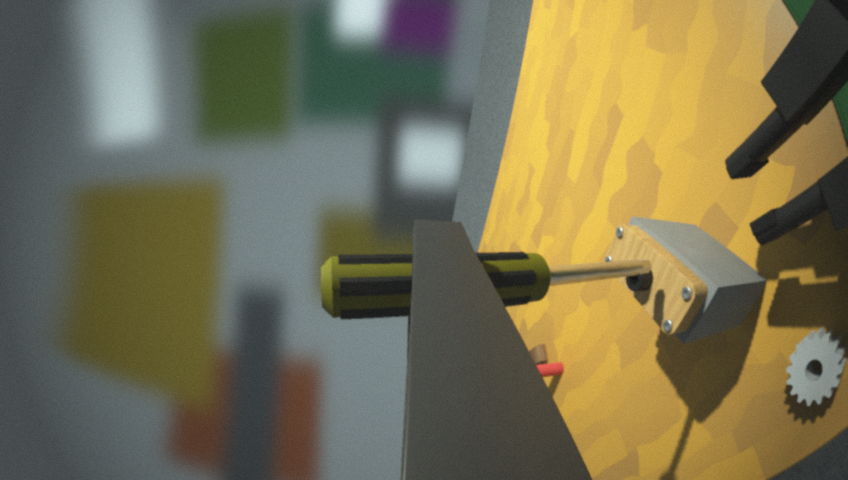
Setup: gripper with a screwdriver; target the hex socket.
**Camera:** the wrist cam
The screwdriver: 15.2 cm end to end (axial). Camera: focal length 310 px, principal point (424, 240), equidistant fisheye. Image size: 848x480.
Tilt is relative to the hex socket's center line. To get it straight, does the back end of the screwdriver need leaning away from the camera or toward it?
Away from the camera

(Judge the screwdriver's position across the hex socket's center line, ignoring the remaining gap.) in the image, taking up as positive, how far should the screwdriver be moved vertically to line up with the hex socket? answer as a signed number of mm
-6.7 mm

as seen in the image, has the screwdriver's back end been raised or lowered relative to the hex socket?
it's been lowered.

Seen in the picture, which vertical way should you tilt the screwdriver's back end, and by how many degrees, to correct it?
Up, 3.4°

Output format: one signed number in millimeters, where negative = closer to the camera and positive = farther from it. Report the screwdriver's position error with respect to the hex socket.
-16.9

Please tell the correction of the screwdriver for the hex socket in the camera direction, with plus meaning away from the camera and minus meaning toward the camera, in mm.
+16.9 mm
